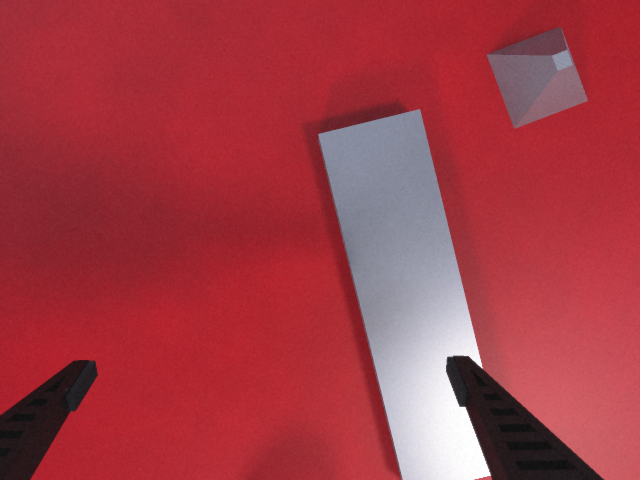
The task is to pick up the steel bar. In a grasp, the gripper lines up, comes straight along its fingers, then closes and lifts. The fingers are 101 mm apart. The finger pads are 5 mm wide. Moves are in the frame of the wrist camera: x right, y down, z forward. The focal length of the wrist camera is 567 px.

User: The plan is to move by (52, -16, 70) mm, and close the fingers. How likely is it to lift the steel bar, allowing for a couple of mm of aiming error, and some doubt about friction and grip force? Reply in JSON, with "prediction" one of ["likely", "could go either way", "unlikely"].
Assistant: {"prediction": "likely"}

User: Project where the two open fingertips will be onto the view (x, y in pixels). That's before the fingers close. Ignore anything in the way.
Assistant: (289, 290) and (533, 288)

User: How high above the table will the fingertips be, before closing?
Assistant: 10 mm

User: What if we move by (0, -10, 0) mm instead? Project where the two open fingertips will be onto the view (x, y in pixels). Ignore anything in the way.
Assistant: (98, 333) and (447, 329)

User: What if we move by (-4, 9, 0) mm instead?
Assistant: (83, 398) and (432, 394)

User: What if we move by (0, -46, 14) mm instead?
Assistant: (114, 210) and (436, 207)

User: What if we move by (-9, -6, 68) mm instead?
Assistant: (139, 315) and (386, 312)
